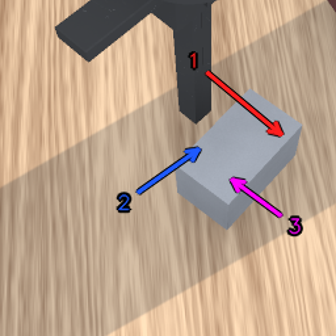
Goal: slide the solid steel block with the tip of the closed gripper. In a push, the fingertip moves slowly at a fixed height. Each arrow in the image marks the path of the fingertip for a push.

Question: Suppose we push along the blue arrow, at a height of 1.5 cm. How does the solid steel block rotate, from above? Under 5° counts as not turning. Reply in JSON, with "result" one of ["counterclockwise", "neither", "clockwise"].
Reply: {"result": "neither"}
